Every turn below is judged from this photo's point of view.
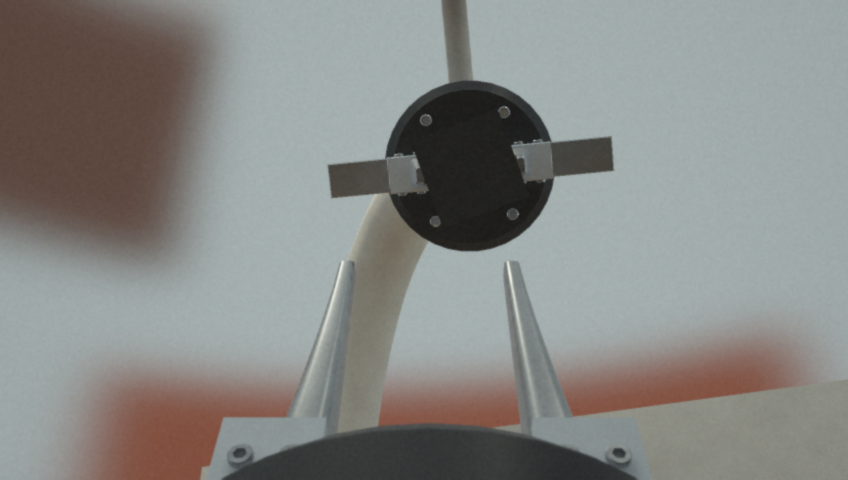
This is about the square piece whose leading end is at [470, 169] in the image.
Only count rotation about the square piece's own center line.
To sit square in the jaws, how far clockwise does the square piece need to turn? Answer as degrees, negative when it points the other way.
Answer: 15

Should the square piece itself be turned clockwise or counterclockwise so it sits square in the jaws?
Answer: clockwise
